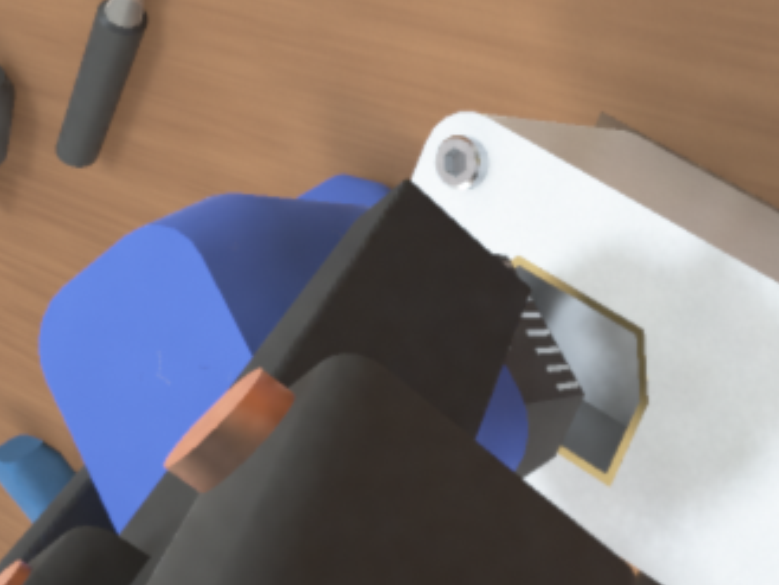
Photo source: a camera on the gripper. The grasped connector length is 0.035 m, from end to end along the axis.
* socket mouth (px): (549, 361)
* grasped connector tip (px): (490, 363)
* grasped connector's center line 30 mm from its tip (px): (228, 390)
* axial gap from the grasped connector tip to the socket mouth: 14.2 mm
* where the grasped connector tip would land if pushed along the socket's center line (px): (575, 346)
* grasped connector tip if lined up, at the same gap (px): (463, 379)
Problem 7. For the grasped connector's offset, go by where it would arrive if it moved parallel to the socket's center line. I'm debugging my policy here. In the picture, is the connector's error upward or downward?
Upward
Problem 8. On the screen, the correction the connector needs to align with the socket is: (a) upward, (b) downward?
(b) downward
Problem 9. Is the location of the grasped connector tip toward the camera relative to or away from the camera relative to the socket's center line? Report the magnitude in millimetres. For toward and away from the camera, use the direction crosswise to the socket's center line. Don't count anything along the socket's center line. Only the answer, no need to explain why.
toward, 3.4 mm
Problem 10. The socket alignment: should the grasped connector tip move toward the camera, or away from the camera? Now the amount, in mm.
away, 3.4 mm
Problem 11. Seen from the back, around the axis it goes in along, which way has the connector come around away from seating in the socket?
Clockwise
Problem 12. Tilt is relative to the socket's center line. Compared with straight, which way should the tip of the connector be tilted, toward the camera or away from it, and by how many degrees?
Toward the camera, 2.3°
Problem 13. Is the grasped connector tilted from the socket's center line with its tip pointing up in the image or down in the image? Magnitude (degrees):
down, 3.3°
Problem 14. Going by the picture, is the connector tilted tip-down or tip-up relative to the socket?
tip-down
